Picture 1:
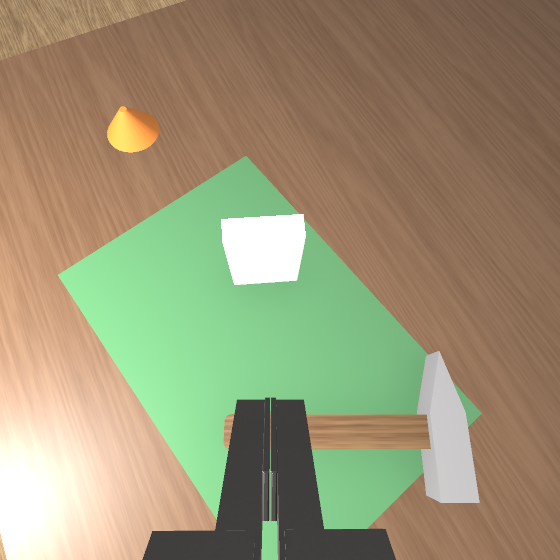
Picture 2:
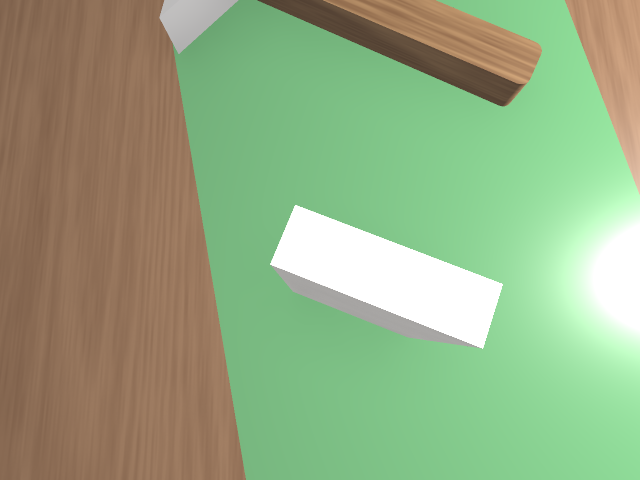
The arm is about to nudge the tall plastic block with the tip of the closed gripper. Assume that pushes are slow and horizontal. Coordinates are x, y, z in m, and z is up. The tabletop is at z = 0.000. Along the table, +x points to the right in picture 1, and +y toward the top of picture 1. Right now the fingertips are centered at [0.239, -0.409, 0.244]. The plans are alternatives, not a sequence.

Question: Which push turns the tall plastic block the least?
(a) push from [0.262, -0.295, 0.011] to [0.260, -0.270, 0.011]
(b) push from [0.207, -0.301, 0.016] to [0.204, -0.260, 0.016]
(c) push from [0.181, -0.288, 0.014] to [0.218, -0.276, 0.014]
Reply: (c)
